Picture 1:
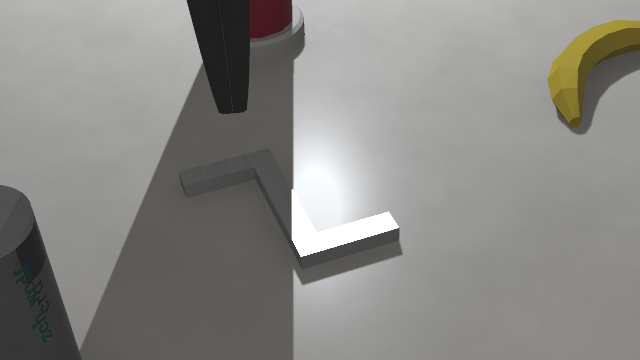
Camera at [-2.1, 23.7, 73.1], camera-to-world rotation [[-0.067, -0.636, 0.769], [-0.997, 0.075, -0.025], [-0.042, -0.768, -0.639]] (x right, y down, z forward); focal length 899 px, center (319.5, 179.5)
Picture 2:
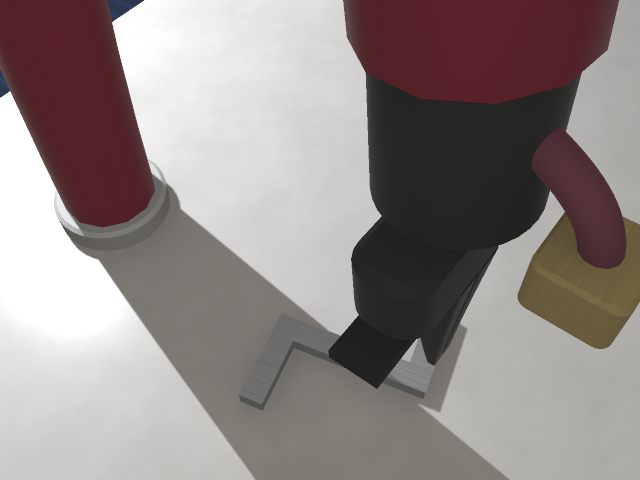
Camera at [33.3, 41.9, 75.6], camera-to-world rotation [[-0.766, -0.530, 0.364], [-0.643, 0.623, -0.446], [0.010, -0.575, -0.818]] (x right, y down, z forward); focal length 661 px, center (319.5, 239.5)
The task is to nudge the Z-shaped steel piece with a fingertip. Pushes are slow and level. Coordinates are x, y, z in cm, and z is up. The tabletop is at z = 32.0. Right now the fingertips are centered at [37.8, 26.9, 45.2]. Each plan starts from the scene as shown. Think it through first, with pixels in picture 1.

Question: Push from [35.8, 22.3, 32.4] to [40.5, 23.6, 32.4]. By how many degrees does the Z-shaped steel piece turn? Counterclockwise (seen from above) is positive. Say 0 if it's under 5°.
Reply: Center of mass: [284, 204]
Path: [328, 294] to [303, 243]
The line of the push goes through the center of mass.
That leaves almost no lever to turn it.
Answer: 0

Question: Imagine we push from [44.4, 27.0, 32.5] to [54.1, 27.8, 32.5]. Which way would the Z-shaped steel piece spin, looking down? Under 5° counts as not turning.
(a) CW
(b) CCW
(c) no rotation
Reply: Center of mass: [284, 204]
Path: [251, 207] to [238, 124]
Looking along the push, its line passes 2.3 cm left of the center of mass.
Pushing on the left turns it clockwise.
Answer: a

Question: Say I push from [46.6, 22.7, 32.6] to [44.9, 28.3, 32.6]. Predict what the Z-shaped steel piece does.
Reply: Center of mass: [284, 204]
Path: [311, 181] to [232, 203]
Looking along the push, its line passes 1.5 cm right of the center of mass.
Pushing on the right turns it counterclockwise.
Answer: It slides, and turns counterclockwise by about 30° (seen from above).

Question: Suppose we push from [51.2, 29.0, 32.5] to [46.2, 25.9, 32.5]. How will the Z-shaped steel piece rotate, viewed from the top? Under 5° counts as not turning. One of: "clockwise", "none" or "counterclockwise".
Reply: Center of mass: [284, 204]
Path: [222, 149] to [266, 189]
The line of the push goes through the center of mass.
That leaves almost no lever to turn it.
Answer: none

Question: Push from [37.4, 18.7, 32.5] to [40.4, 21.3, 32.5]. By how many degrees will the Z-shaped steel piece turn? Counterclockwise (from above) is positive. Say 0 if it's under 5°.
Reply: Center of mass: [284, 204]
Path: [384, 271] to [339, 241]
The line of the push goes through the center of mass.
That leaves almost no lever to turn it.
Answer: 0

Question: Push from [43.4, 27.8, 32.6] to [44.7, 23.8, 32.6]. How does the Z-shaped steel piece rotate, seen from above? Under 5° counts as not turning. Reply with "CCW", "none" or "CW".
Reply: Center of mass: [284, 204]
Path: [238, 216] to [296, 200]
The line of the push goes through the center of mass.
That leaves almost no lever to turn it.
Answer: none
